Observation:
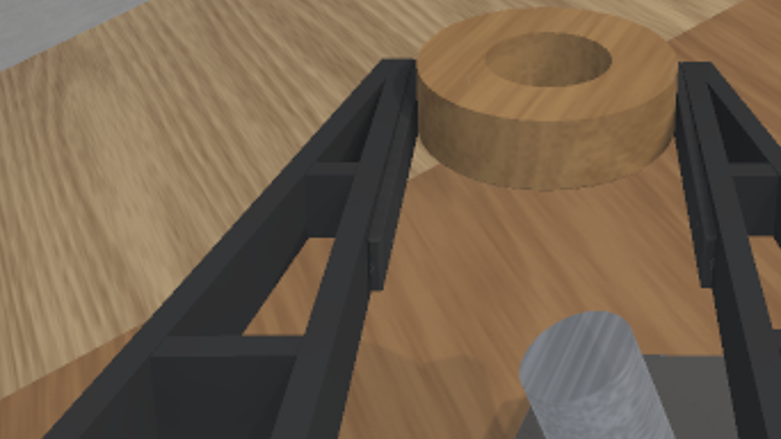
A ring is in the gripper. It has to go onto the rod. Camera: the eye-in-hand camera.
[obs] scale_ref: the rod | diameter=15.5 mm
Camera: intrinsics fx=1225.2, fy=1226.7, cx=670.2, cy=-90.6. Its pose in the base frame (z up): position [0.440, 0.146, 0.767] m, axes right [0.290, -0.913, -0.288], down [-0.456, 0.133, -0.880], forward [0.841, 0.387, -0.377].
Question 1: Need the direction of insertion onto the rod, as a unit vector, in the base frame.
[0.00, 0.00, -1.00]

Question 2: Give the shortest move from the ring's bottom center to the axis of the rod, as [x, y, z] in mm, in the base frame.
[-13.5, -0.2, 0.0]

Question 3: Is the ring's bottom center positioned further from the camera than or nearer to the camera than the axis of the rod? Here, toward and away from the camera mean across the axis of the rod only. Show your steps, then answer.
Bottom at [547, 123], rod at [576, 354]
Gap along the axis ≈ 26.7 mm
Pushed straight on, it lands at [610, 280]
Its miss has a component of 52.8 px further from the camera
Scale that way ≈ 4.79 px/mm
Offset = 52.8 / 4.79 = 11.0 mm
Answer: Further

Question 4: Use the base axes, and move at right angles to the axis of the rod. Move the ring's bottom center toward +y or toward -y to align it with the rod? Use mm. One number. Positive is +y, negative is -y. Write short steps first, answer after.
Move to the right ≈ -7.8 mm, along [0.59, -0.81, 0.00]
Move further from the camera ≈ -11.0 mm, along [0.81, 0.59, 0.00]
y: -7.8 × -0.81 + -11.0 × 0.59 = -0.2 mm
Answer: -0.2

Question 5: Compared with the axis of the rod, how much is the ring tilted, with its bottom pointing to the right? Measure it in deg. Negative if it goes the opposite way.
-20
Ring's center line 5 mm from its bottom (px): [548, 88]
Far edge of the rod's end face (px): [563, 319]
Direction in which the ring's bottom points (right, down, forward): [-0.05, 0.95, 0.32]
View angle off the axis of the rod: 51 deg
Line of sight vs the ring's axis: 61 deg
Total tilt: 20 deg
